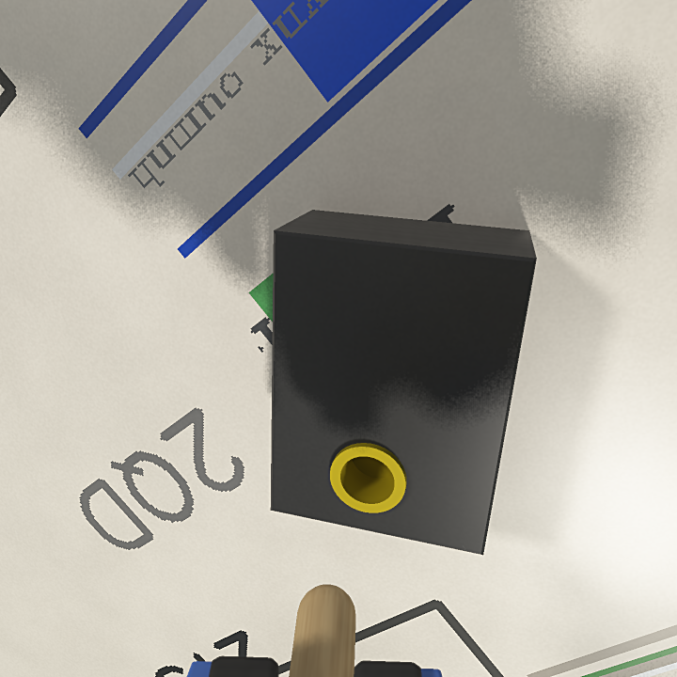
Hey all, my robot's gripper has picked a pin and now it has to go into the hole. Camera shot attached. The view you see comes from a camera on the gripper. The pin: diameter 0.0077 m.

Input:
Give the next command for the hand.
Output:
Swing the pin's rear end 12.4° to the left and 4.0° toward the viewer, pivoting on its leading end. Shift the pin 1.8 mm toward the viewer. Then slide it straight in.
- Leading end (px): (328,591)
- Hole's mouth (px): (367,480)
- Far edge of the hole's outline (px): (359,501)
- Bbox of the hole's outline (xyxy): [340, 456, 394, 503]
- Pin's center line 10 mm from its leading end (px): (322,662)
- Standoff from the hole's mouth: 23.9 mm
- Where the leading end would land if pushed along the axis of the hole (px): (364,489)
